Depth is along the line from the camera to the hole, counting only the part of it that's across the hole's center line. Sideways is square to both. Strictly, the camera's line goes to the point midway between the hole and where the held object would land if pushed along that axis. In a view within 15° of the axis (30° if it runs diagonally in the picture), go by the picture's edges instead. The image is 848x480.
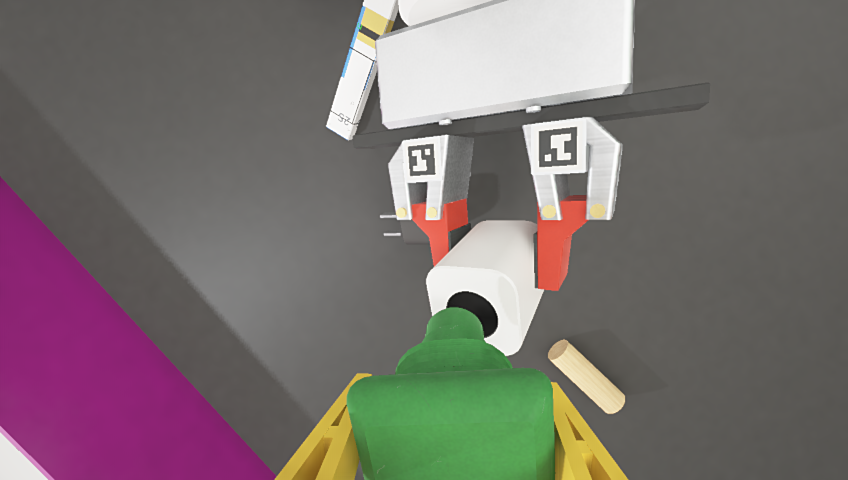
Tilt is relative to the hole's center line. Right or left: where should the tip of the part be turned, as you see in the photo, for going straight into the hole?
right
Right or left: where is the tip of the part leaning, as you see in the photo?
left
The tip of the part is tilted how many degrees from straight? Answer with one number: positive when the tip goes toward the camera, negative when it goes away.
-17°
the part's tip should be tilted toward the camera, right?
yes
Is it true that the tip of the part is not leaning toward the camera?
Yes
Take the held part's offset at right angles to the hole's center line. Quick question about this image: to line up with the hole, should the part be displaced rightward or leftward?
It should be displaced rightward.
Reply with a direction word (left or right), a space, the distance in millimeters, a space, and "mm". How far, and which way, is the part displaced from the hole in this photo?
left 1.7 mm
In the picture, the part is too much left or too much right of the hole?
Too much left
